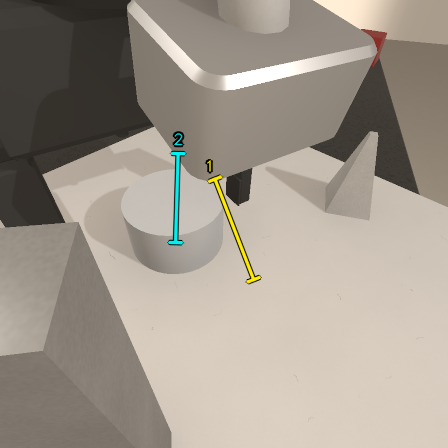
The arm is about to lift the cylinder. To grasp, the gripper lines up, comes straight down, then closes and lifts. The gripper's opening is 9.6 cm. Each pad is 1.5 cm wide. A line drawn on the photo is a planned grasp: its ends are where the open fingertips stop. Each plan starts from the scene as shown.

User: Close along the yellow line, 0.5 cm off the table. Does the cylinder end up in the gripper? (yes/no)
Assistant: no

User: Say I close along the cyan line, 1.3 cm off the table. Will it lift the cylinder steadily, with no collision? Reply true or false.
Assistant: false
